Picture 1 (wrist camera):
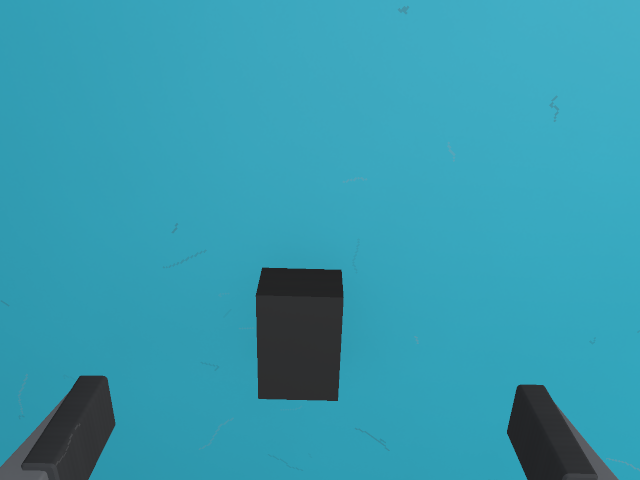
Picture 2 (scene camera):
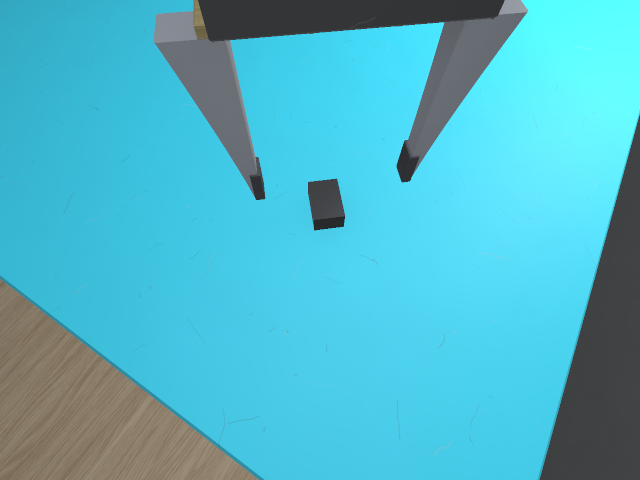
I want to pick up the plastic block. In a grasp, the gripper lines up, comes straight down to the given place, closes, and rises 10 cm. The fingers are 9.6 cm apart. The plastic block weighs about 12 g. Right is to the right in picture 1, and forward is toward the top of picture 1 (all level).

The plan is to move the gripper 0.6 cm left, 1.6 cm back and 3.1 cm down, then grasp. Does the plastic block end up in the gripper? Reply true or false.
true

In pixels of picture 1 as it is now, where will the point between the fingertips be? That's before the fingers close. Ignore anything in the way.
(293, 374)
